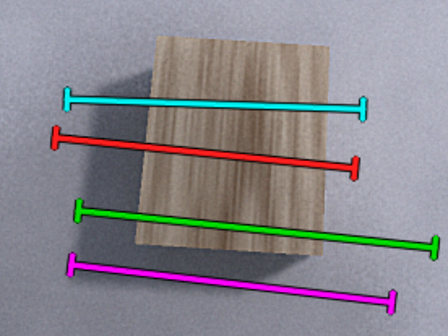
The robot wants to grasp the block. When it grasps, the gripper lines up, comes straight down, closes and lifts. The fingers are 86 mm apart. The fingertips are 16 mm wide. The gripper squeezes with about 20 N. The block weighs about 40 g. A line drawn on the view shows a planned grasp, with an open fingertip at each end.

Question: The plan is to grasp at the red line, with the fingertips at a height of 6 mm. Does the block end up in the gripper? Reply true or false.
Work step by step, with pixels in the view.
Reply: Open fingertips: (55, 137) and (354, 168)
Way in: clear.
The fingers overlap it by 20 mm from their tips.
Width at the pads: 46 mm
Once gripped, the pads press on it head-on.
Weight: about 40 g
Center of mass: (236, 148), 1 mm horizontally from the middle of where it's gripped
The pads can hold that.
Answer: true
